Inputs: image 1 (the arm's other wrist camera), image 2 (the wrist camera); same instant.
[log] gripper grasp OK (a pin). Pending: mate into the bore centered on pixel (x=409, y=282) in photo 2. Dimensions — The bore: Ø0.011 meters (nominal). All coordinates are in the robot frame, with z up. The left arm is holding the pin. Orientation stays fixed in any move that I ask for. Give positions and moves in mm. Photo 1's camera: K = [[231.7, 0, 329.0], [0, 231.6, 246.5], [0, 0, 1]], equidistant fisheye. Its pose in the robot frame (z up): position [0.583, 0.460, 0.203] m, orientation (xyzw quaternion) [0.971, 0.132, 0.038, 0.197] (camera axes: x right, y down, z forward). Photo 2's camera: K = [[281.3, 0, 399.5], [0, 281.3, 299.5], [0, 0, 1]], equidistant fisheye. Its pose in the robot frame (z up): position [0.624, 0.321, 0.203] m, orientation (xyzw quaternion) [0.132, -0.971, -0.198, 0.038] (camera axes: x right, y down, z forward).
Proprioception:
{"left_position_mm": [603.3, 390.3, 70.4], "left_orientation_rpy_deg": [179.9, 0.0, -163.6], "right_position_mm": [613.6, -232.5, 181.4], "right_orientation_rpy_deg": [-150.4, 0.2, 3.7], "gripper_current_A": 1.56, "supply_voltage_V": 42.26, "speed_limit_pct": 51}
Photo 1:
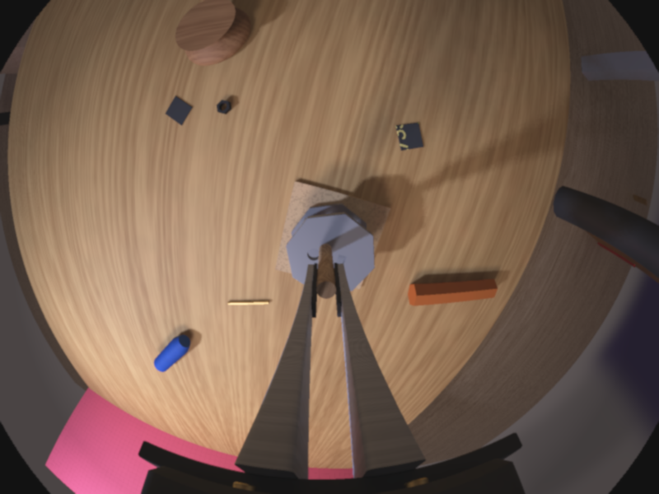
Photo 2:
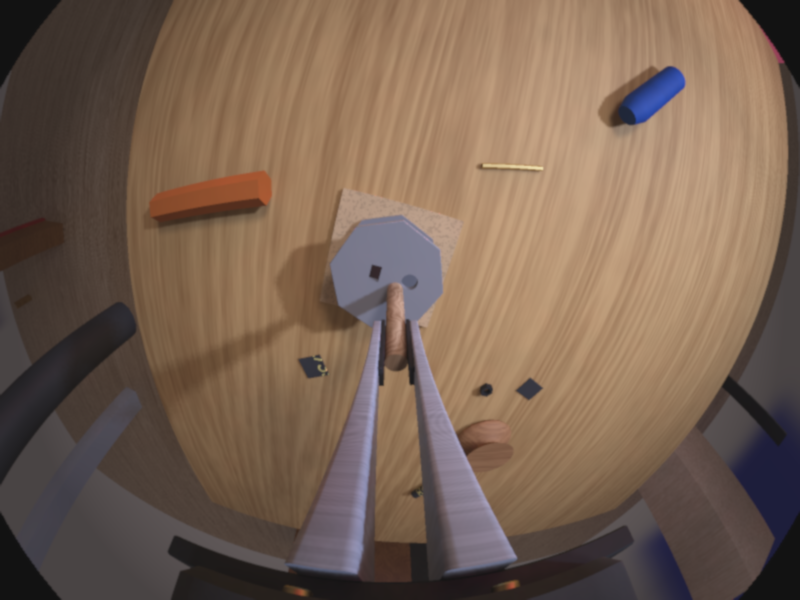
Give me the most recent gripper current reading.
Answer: 1.56 A
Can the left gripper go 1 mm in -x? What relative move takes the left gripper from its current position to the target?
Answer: [-1.0, 0.0, 0.0]
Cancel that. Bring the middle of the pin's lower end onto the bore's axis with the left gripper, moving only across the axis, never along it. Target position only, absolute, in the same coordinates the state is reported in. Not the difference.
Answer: [595.1, 383.0, 70.4]
